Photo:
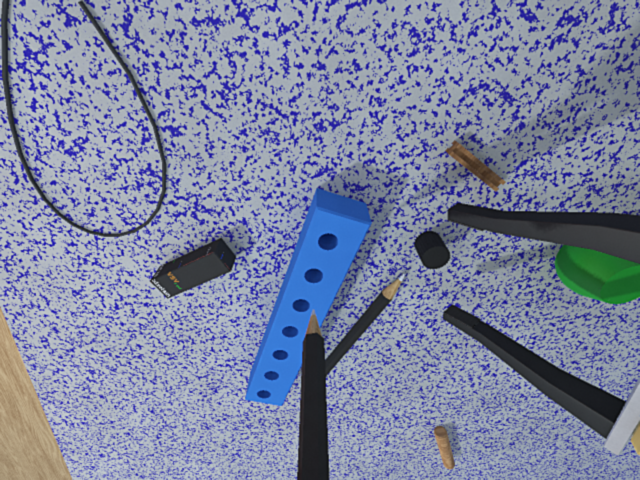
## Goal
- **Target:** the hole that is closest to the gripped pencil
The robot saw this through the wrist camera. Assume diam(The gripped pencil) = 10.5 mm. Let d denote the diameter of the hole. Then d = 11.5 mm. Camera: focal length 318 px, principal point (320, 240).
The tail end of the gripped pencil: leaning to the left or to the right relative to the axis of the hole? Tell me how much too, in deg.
0.3° right

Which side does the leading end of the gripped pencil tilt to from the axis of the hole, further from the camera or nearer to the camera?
Further
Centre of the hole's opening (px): (313, 275)
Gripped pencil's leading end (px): (313, 310)
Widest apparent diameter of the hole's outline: 19 px
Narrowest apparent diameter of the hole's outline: 15 px
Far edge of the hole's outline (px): (313, 283)
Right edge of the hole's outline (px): (323, 276)
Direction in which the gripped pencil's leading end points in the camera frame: [-0.02, -0.48, 0.88]

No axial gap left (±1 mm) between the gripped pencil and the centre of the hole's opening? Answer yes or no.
No
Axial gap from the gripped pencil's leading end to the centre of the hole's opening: 28 mm
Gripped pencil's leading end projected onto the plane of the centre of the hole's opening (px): (313, 277)
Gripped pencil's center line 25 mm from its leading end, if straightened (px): (313, 348)
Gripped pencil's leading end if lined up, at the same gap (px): (313, 308)
